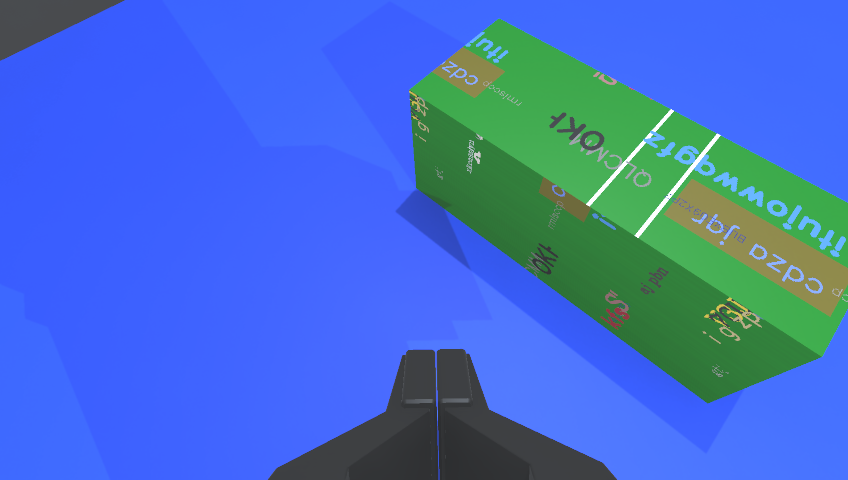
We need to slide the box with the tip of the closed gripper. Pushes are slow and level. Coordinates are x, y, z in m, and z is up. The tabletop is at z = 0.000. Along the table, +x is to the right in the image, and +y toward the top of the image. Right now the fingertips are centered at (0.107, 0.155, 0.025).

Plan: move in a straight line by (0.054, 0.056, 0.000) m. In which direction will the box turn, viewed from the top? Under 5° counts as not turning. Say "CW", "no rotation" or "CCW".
CCW
